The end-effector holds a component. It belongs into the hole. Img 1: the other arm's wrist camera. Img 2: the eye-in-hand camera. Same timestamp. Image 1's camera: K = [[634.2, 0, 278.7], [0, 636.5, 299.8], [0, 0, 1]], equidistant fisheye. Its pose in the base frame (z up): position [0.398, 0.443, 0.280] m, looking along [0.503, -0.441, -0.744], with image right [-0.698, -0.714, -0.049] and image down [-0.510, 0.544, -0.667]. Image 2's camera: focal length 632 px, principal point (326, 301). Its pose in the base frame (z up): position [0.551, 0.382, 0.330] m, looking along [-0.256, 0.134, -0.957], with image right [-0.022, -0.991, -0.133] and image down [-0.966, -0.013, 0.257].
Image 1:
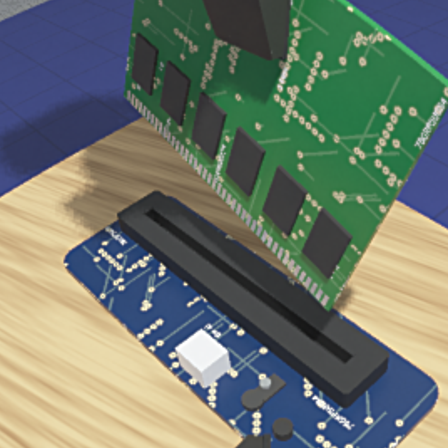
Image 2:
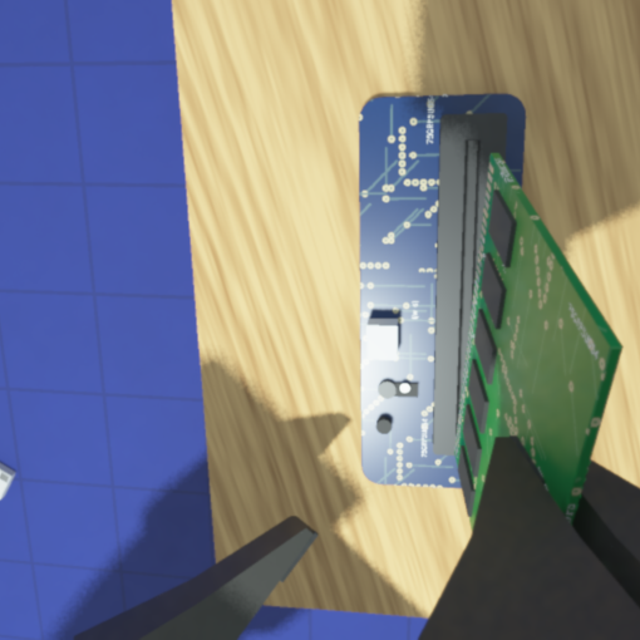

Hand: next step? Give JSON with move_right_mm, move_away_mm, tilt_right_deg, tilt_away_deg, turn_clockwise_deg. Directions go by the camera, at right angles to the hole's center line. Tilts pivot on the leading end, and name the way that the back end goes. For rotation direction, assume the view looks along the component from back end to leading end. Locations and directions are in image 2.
{"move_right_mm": 0.8, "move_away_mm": 1.5, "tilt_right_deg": 0, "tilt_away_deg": -19, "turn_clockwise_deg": -1}
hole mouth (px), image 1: (235, 274)
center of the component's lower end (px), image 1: (216, 190)
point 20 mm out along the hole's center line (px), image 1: (227, 223)
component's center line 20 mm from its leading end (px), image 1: (231, 133)
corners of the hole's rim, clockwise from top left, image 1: (144, 213), (152, 208), (352, 354), (343, 362)
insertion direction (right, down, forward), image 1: [0.05, 0.67, 0.74]
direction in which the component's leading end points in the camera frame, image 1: [-0.24, 0.54, 0.81]
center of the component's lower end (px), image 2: (472, 324)
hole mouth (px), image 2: (467, 296)
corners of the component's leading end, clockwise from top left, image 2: (489, 162), (497, 162), (460, 446), (454, 446)
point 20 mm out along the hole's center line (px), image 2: (473, 316)
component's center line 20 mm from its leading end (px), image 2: (489, 377)
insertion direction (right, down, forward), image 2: [0.13, -0.26, 0.96]
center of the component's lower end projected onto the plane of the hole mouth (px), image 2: (463, 293)
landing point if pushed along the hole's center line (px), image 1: (229, 275)

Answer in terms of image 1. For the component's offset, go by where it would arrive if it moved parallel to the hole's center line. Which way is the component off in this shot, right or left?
It's off to the left.
